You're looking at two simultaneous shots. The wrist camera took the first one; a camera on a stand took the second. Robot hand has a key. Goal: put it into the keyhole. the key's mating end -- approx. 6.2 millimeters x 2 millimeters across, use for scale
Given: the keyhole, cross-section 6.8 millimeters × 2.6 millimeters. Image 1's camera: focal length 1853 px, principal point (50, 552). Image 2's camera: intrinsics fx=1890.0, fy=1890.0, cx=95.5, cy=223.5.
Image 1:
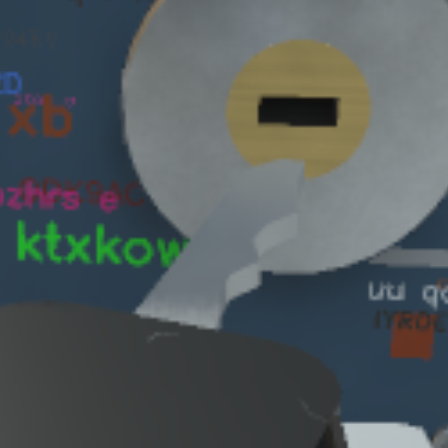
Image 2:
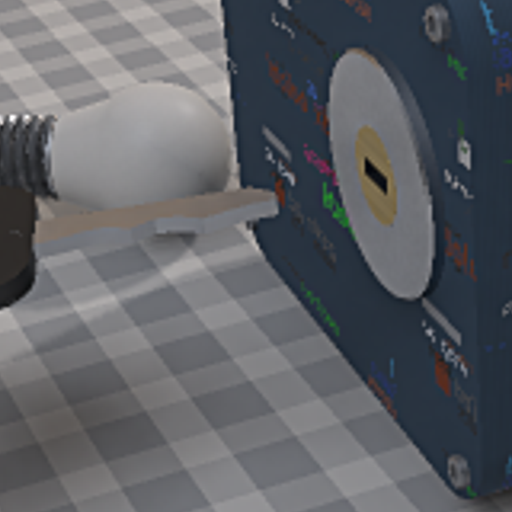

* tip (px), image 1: (293, 172)
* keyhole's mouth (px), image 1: (298, 111)
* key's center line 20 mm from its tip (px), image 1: (213, 283)
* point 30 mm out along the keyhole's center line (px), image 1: (305, 253)
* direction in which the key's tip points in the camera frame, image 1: [0.38, -0.55, 0.74]
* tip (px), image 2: (277, 203)
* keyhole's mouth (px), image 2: (376, 175)
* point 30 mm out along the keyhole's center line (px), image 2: (133, 234)
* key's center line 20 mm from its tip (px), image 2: (109, 229)
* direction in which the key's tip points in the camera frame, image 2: [0.98, -0.15, -0.11]
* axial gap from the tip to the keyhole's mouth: 0.0123 m
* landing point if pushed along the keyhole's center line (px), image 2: (374, 179)
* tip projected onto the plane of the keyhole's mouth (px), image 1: (291, 119)

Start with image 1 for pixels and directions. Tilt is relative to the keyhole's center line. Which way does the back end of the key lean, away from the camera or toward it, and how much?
Away from the camera, 1.6 degrees.

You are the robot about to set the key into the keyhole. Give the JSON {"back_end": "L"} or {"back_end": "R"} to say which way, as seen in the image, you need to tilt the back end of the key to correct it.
{"back_end": "R"}

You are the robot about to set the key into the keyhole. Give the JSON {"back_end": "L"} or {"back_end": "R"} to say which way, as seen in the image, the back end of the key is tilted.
{"back_end": "L"}

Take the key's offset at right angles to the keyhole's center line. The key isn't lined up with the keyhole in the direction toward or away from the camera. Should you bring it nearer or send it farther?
Nearer

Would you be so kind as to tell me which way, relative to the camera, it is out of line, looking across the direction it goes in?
Away from the camera

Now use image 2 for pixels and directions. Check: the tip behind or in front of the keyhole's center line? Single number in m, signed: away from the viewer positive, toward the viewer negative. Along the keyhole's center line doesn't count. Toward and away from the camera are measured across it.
0.0008

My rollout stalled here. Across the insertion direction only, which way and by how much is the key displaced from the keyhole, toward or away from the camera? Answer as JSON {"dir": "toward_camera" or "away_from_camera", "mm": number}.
{"dir": "away_from_camera", "mm": 0.8}
